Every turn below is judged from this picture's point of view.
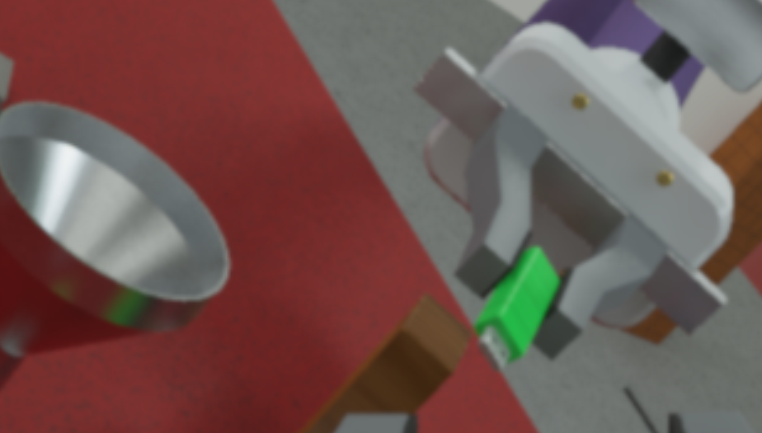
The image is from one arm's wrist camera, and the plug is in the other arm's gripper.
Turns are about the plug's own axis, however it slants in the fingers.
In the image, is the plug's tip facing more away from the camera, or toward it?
Toward

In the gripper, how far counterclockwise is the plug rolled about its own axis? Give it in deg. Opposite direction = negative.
-18

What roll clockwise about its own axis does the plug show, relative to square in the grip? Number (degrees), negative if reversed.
18
